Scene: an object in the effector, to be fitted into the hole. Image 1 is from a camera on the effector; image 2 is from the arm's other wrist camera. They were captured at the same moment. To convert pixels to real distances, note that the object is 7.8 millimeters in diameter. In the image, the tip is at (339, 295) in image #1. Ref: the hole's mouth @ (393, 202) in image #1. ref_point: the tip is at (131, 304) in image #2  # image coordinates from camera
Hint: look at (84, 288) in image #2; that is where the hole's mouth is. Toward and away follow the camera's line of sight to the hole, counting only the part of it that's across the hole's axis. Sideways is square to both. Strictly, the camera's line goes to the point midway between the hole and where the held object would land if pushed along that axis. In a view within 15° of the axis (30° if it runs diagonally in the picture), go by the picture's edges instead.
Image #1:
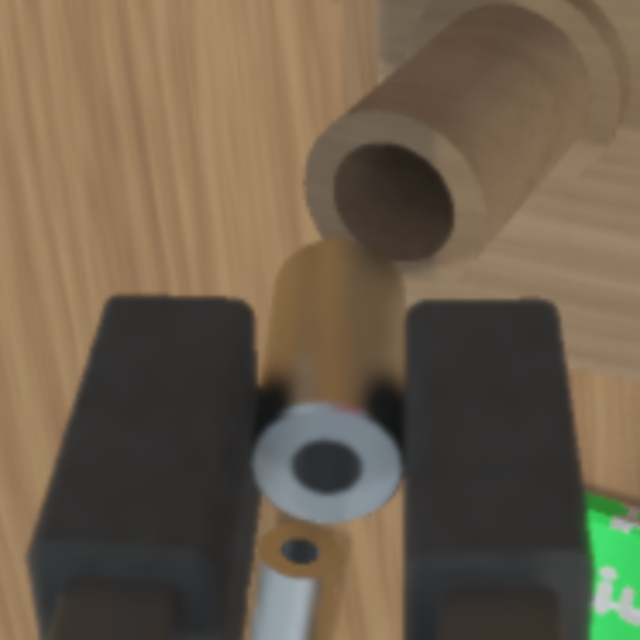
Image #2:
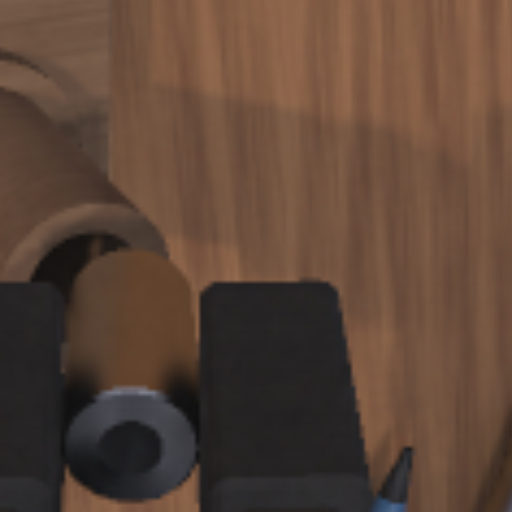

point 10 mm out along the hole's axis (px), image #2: (147, 360)
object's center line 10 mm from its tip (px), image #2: (130, 385)
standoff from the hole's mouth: 7.4 mm
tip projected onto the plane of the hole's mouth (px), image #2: (84, 252)
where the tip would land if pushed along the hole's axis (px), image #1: (393, 240)
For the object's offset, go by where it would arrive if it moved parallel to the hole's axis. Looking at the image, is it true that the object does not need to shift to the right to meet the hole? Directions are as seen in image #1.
Yes
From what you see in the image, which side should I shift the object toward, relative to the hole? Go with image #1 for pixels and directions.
The left
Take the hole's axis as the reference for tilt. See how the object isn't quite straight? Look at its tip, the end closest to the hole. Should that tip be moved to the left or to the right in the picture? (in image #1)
Right
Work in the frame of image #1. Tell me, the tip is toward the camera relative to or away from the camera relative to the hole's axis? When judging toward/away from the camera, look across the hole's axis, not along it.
away
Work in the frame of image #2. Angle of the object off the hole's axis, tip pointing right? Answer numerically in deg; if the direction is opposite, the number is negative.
19
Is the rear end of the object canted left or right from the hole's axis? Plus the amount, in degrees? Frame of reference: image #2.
19° left
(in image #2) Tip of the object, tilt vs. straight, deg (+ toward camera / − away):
-15°
